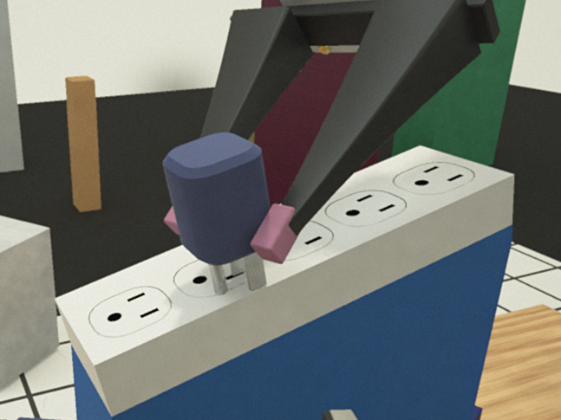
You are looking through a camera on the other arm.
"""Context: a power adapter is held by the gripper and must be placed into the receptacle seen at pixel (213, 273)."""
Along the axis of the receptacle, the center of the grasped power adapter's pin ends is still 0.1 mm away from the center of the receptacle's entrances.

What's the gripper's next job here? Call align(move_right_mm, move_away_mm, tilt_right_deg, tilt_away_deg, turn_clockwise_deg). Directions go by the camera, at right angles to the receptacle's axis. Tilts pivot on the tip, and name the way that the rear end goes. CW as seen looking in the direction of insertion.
align(-7.0, 10.9, 0, 0, -1)

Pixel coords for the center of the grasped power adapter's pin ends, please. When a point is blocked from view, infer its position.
(236, 285)

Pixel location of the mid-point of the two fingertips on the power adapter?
(218, 241)

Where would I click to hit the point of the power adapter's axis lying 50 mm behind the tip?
(210, 154)

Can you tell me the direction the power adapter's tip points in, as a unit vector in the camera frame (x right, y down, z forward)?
[0.22, 0.86, 0.46]

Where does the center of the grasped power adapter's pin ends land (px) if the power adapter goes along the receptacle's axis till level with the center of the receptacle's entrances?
(236, 285)

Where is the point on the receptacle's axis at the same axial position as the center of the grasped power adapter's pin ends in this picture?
(213, 273)
